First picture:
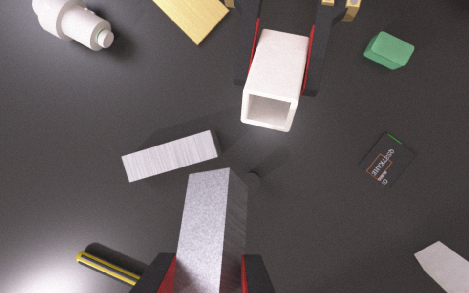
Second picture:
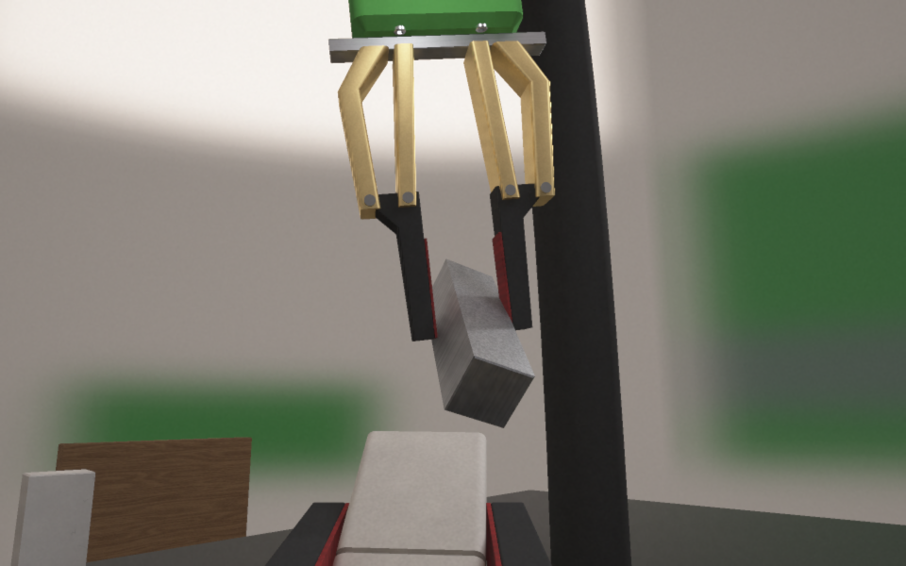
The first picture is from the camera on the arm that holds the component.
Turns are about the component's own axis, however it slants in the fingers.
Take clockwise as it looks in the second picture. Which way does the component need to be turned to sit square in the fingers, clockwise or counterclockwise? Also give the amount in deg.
Counterclockwise, 26°
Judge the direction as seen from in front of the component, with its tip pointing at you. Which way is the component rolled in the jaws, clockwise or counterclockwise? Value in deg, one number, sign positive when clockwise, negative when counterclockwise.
26
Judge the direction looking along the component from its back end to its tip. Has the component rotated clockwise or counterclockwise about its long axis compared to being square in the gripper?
Counterclockwise
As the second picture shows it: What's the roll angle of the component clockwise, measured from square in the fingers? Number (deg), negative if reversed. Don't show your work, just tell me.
26
